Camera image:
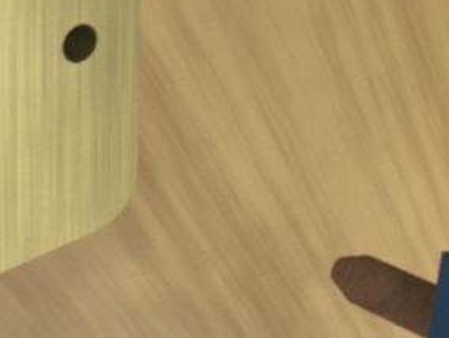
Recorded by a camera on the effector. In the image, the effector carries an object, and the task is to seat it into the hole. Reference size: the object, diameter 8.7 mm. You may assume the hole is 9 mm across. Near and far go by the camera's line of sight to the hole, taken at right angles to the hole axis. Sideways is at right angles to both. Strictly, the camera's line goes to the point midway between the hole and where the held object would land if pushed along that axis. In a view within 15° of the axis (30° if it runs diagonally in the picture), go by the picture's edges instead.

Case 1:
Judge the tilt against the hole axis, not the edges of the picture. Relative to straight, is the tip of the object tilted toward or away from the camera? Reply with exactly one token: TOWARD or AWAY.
AWAY
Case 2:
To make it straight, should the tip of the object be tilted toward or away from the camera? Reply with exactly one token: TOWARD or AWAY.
TOWARD
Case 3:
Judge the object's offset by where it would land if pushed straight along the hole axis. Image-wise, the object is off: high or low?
Low
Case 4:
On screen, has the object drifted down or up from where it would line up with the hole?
Down
